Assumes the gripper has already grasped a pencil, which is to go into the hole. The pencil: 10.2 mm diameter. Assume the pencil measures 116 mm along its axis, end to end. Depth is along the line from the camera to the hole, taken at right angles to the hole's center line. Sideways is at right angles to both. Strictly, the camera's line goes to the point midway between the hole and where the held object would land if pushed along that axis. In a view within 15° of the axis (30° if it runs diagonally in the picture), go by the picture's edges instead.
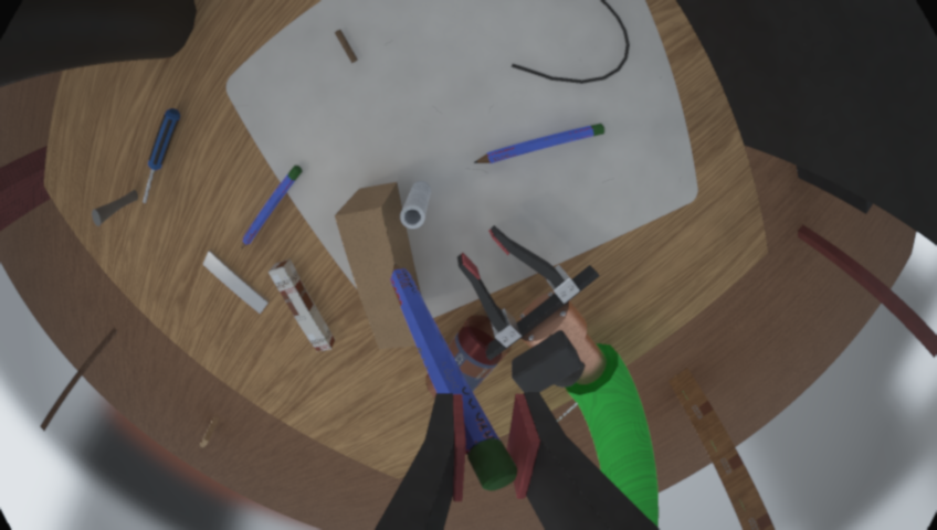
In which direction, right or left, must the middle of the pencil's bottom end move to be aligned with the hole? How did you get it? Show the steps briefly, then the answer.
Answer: Leading end at (394, 264), hole at (412, 217)
Gap along the axis ≈ 65.3 mm
Pushed straight in, it lands at (410, 217)
Its miss has a component of 2.2 px left
Scale that way ≈ 1.47 px/mm
Offset = 2.2 / 1.47 = 1.5 mm
Final answer: right
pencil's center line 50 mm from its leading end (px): (422, 326)
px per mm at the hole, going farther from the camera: 1.4
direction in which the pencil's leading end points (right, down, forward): [-0.39, -0.48, 0.78]
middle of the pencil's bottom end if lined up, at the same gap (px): (398, 264)
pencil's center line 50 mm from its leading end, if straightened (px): (375, 330)
